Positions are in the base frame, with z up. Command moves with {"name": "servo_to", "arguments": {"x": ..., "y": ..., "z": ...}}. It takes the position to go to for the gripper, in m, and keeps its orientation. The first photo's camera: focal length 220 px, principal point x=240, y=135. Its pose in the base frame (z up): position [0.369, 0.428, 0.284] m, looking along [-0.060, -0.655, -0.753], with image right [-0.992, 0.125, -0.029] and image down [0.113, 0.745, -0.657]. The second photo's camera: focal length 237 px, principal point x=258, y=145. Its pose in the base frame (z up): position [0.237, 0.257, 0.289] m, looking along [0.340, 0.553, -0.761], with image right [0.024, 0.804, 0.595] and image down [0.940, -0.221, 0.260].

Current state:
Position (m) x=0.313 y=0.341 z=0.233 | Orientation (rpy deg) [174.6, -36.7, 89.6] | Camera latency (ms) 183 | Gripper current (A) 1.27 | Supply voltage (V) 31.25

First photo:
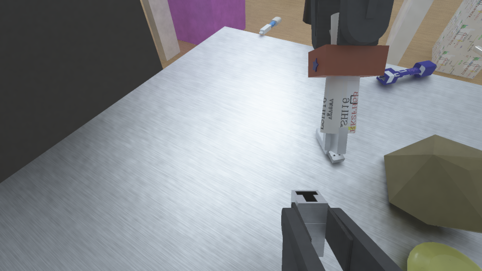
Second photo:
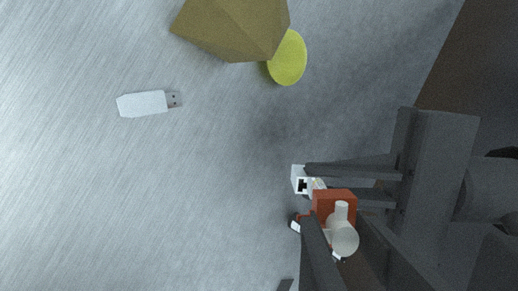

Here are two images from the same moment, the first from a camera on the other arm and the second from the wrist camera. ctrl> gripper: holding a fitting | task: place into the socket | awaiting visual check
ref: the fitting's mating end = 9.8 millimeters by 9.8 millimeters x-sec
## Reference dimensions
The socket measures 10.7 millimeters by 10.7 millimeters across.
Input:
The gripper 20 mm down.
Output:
{"name": "servo_to", "arguments": {"x": 0.313, "y": 0.341, "z": 0.213}}
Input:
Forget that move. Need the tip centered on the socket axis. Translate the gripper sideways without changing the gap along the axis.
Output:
{"name": "servo_to", "arguments": {"x": 0.325, "y": 0.339, "z": 0.233}}
